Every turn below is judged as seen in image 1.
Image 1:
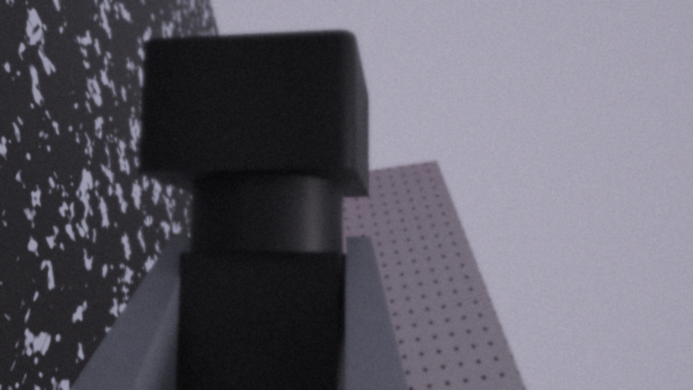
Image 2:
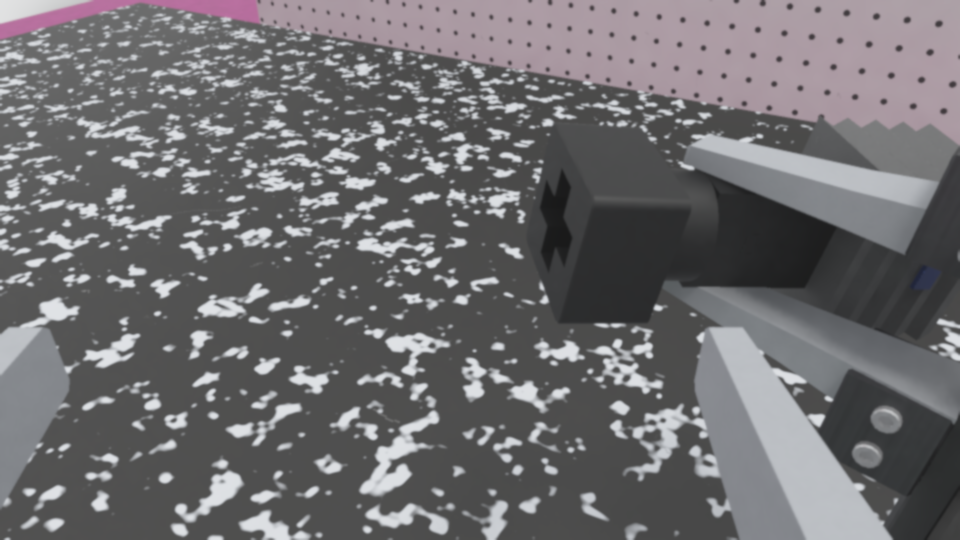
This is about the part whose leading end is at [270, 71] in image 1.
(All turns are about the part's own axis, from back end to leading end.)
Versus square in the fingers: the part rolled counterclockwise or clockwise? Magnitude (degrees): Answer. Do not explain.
Counterclockwise, 6.1°
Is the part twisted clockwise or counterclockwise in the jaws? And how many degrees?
Counterclockwise, 6.1°
